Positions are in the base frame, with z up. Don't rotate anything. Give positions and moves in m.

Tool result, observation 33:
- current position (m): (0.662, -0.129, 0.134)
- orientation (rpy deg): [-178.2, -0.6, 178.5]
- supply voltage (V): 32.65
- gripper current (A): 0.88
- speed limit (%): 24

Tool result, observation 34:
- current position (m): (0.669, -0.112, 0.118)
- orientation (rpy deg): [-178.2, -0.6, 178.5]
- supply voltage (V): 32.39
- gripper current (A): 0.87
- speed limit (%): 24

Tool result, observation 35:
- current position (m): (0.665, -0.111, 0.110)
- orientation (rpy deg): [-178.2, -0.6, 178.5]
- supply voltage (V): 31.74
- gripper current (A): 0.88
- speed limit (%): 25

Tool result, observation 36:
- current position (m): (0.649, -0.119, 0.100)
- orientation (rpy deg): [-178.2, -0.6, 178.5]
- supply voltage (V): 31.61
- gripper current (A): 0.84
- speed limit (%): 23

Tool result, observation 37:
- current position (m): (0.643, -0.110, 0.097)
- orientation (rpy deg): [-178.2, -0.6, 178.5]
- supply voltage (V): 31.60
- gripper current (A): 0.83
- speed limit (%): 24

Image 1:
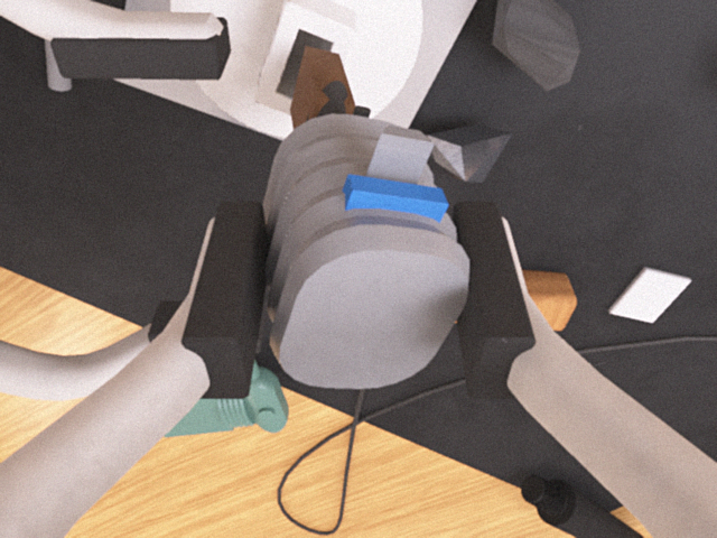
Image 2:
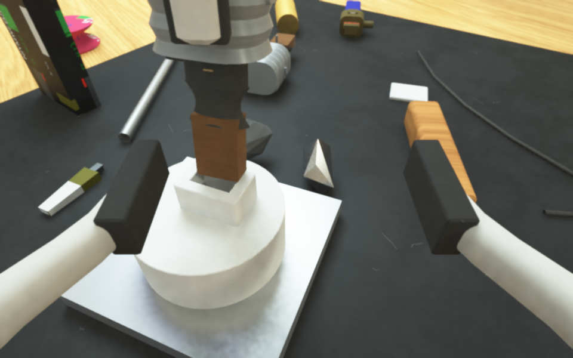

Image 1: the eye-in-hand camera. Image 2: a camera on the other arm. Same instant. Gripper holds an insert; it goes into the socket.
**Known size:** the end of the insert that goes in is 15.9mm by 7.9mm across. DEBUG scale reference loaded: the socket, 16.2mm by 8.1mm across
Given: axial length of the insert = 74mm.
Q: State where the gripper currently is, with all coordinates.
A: (0.643, -0.110, 0.097)
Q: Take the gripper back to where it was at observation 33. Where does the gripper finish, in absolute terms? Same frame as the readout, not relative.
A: (0.662, -0.129, 0.134)
